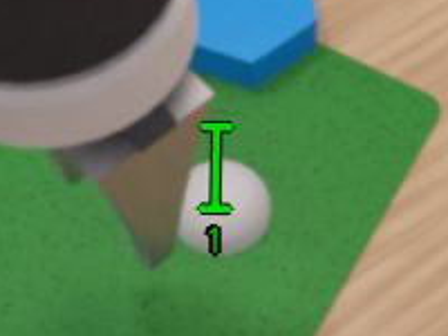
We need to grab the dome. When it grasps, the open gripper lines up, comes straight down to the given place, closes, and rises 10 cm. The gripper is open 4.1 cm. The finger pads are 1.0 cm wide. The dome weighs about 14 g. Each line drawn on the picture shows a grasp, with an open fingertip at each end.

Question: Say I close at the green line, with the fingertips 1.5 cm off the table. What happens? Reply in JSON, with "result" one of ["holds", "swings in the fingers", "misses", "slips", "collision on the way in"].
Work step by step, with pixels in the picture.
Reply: Open fingertips: (216, 126) and (215, 208)
Way in: a finger hits the dome at (216, 202).
Answer: {"result": "collision on the way in"}
